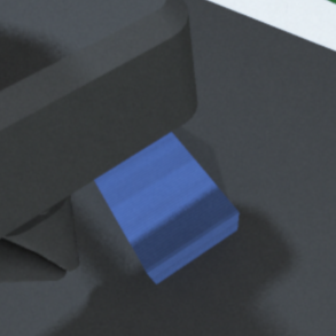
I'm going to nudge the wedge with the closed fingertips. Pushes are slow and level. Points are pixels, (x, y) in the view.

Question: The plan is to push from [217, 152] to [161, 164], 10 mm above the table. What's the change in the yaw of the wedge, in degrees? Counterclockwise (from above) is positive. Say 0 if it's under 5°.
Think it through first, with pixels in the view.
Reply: In the view, it goes mostly left.
The center of mass is at [166, 204].
The push's line passes above the center of mass.
Pushing left, above the center of mass, turns it counterclockwise.
Answer: 27
